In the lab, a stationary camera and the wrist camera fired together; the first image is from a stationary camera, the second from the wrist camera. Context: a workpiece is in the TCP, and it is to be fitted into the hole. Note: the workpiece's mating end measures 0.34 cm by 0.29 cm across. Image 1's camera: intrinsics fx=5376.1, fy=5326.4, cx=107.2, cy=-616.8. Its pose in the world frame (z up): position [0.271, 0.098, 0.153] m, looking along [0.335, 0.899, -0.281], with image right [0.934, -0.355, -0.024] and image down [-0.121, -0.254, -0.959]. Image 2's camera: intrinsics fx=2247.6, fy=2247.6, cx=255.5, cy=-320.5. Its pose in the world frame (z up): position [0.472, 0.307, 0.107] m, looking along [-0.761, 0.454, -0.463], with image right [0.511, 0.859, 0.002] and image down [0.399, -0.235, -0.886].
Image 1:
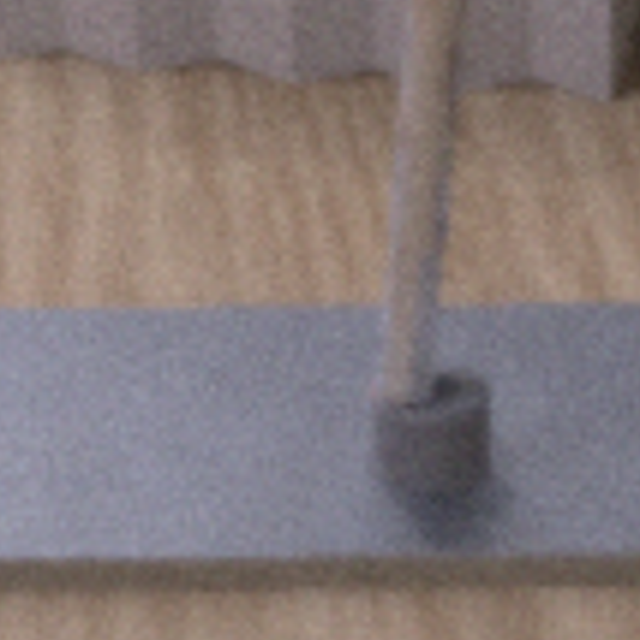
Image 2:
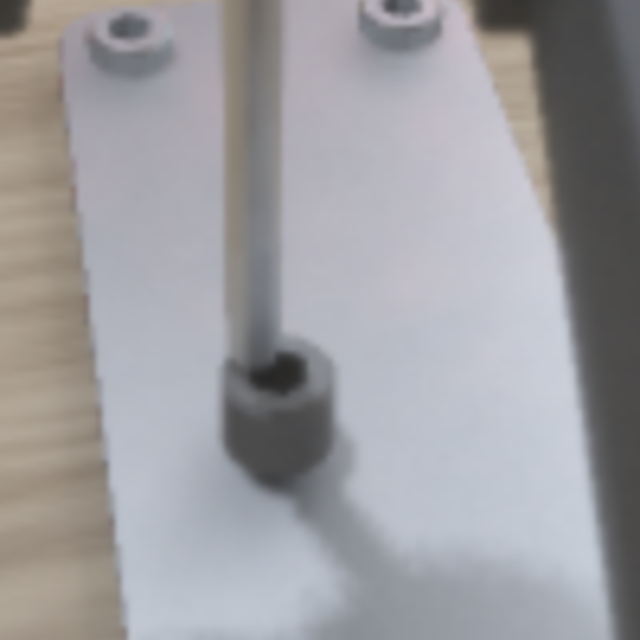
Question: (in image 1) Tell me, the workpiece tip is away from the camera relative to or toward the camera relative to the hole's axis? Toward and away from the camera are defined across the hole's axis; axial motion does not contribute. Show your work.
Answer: Image 1: leading end at (404, 393), hole at (430, 387)
Image 2: leading end at (253, 351), hole at (278, 371)
Let g be the gap along the axis, d the offset away from image 1's camera, and s the offset to the right in image 1
s ≈ -1.6 mm
In image 1 it looks -0.4 mm out along the axis: 0.89 g + 0.45 d = -0.4
In image 2 it looks -1.5 mm across the axis (right is positive): 0.99 d + 0.14 s = -1.5
Solving: g = 0.2 mm, d = -1.3 mm
So: Toward

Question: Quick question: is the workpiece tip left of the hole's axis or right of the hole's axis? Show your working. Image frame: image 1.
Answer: Leading end at (404, 393), hole at (430, 387)
Gap along the axis ≈ 0.3 mm
Pushed straight in, it lands at (404, 397)
Its miss has a component of 26.9 px left
Scale that way ≈ 17.13 px/mm
Offset = 26.9 / 17.13 = 1.6 mm
So: Left

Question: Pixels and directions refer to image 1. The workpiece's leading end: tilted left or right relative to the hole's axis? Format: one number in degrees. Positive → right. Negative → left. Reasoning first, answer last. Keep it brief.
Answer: Leading end at (404, 393)
20 mm back along its center line: (431, 82)
If it were straight, that would be at (401, 79)
The difference has a component of 30.4 px right
At about 17.48 px/mm, that's 30.4 / 17.48 = 1.7 mm
Its back end leans asin(1.7 / 20) = 5° that way, so its leading end points left
So: -5
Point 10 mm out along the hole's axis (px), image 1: (429, 232)
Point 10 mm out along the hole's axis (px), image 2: (279, 243)
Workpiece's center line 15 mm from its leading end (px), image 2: (252, 171)
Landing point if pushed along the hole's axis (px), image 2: (253, 354)
